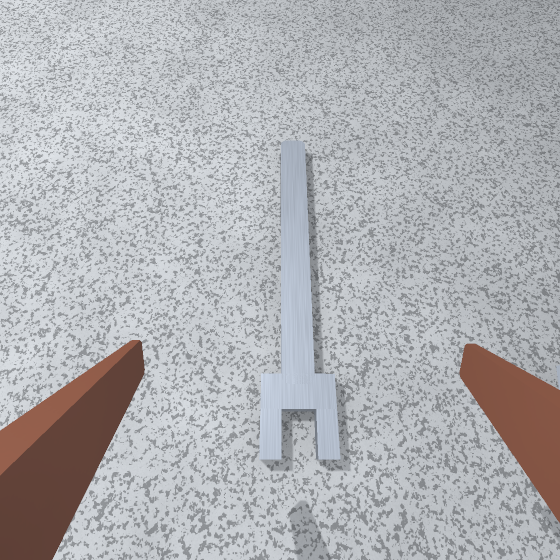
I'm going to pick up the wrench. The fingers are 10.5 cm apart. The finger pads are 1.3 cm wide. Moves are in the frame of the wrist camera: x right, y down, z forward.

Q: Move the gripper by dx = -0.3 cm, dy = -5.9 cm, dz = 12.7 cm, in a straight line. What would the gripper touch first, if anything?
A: Nothing
